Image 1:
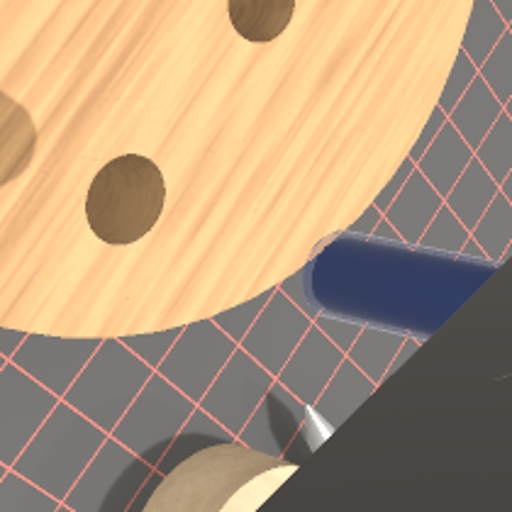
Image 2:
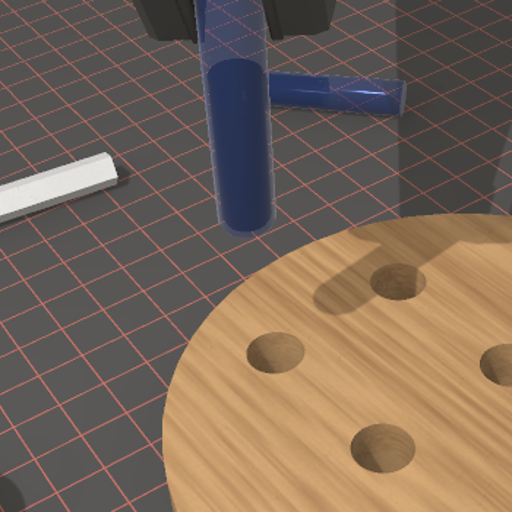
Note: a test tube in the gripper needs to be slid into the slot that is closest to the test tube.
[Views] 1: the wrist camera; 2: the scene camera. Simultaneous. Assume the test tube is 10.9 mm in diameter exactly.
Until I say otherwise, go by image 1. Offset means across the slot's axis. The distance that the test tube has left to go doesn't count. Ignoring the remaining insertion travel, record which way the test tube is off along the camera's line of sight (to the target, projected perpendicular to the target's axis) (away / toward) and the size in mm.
Away, 2 mm
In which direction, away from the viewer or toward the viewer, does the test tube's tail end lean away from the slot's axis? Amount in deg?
Away, 1.6°
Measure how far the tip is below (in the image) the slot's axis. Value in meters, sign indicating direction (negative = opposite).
0.002
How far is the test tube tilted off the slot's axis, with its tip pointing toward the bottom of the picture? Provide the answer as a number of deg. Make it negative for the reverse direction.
2.3
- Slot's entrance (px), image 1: (126, 199)
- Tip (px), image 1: (331, 272)
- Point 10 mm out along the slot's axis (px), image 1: (178, 213)
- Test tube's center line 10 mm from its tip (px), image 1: (394, 286)
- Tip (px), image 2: (247, 220)
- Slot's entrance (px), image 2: (275, 352)
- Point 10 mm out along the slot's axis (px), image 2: (272, 317)
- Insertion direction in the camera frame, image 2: [0.08, 0.71, 0.70]
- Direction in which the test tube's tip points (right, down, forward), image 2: [0.06, 0.68, 0.73]
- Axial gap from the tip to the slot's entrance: 0.036 m
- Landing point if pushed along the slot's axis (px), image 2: (261, 355)
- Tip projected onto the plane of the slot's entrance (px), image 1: (135, 218)
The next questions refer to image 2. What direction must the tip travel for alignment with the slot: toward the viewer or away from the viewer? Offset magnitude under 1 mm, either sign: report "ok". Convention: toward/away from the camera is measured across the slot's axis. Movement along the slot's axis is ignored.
ok
